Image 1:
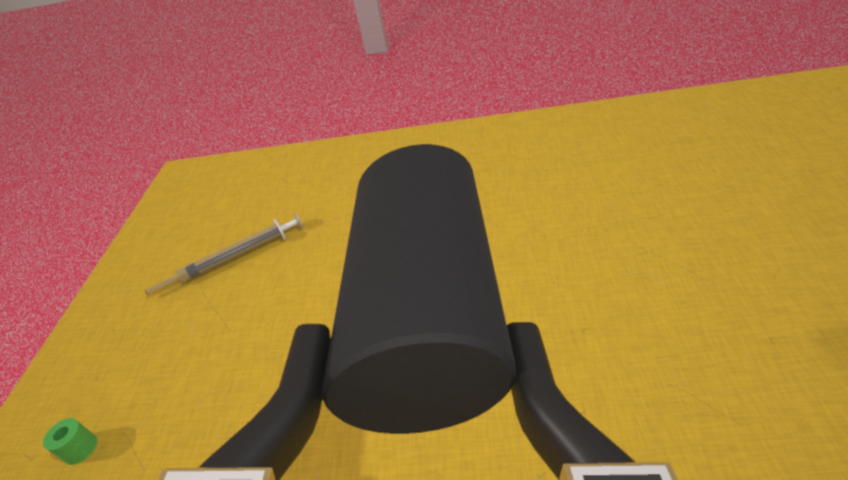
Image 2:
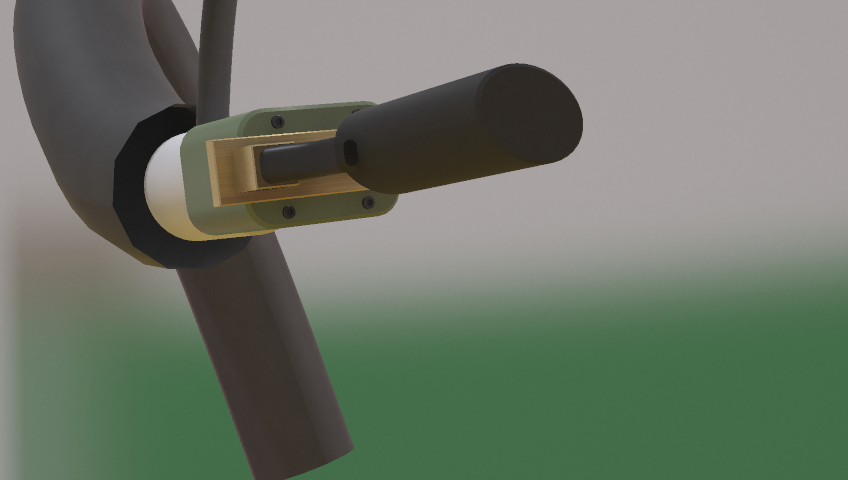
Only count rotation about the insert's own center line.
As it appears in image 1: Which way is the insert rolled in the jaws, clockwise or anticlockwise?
Anticlockwise
